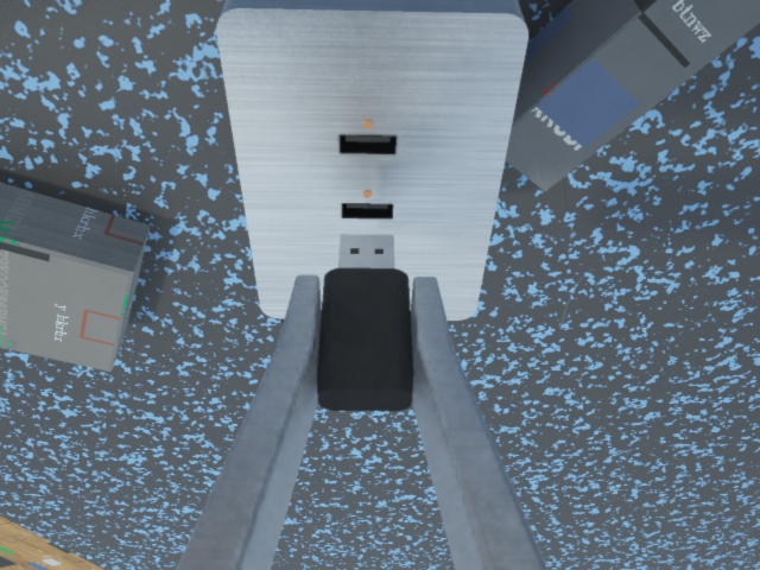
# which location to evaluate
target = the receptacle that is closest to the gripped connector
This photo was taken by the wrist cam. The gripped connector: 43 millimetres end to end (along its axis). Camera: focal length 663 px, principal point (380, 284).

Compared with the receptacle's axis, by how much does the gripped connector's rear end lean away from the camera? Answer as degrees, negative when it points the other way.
0
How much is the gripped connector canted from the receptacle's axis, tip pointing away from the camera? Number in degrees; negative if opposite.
0
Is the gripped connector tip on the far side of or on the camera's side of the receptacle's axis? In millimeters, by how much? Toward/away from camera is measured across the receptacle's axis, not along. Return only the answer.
0 mm
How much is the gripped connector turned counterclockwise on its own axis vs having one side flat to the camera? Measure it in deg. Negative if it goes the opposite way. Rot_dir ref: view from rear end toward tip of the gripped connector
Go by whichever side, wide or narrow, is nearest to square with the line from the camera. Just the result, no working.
0
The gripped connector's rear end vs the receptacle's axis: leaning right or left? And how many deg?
0 degrees
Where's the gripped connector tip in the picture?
(366, 241)
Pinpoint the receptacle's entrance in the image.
(367, 211)
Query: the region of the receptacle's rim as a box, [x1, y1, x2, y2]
[341, 202, 393, 219]
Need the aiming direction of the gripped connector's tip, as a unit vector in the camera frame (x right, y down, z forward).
[-0.01, -0.72, 0.69]
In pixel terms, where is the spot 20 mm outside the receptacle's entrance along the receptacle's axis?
(366, 270)
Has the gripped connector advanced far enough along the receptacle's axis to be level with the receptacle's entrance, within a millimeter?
No
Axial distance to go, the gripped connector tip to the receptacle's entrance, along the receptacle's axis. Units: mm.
11 mm
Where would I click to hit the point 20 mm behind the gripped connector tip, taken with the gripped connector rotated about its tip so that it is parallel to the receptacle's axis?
(366, 307)
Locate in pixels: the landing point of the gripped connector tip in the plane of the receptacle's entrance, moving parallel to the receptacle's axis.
(367, 211)
